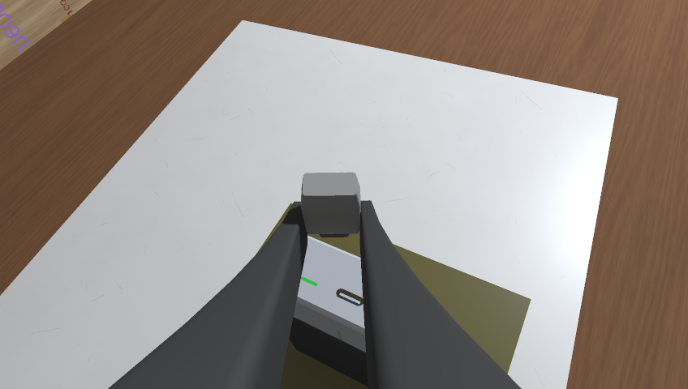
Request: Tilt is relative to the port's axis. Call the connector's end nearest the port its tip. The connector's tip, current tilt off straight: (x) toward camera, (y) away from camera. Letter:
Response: y
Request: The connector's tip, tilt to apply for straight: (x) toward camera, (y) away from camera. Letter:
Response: x
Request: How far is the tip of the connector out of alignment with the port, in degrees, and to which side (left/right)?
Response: 3 degrees, left
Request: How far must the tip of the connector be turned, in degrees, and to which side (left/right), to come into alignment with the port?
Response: 3 degrees, right
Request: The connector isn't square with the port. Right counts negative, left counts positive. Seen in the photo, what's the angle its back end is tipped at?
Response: -3°
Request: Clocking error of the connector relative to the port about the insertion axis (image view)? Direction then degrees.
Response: CCW 27 deg
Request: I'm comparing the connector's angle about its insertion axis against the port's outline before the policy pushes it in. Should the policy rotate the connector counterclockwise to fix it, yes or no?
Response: No.
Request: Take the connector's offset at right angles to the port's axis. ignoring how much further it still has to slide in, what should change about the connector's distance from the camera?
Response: make it closer
